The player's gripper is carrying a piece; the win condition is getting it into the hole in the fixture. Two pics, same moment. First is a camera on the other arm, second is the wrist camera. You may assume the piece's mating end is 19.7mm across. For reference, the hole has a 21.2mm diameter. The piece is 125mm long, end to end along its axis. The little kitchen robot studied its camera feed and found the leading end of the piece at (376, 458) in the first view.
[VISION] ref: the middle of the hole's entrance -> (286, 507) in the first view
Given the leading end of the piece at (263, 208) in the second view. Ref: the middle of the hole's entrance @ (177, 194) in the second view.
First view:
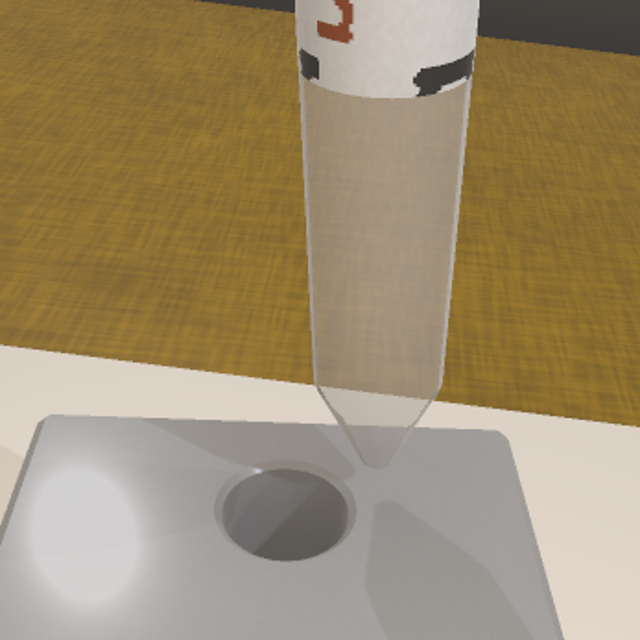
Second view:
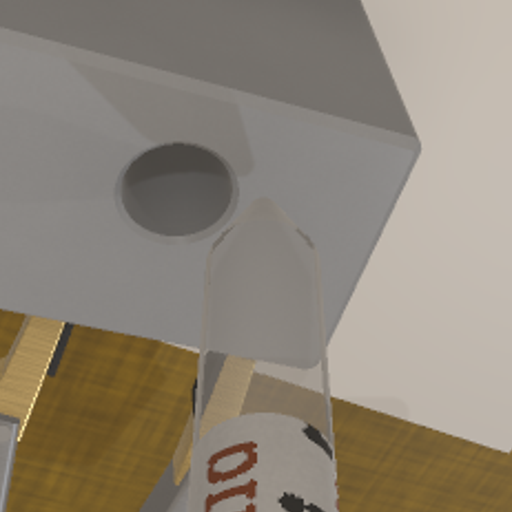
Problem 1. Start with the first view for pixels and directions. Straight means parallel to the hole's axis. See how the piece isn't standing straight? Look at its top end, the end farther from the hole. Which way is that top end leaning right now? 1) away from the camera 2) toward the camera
2
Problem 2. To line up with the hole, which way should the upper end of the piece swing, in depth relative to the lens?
Away from the lens
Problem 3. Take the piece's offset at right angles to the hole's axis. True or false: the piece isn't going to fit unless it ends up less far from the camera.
True
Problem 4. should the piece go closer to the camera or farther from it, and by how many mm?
closer to the camera, 6.9 mm
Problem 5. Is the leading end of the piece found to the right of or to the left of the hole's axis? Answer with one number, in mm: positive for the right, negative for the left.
+14.2
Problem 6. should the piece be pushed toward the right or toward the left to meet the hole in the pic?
toward the left
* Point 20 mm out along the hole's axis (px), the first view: (289, 414)
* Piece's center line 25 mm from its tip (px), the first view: (379, 335)
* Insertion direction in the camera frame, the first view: [-0.10, 0.72, 0.69]
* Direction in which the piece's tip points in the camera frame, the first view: [-0.02, 0.70, 0.71]
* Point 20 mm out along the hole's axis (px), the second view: (179, 258)
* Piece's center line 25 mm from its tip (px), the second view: (263, 293)
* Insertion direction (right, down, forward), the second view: [-0.11, -0.49, 0.87]
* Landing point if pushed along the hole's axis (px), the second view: (260, 188)
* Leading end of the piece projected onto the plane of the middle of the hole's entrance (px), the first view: (372, 486)
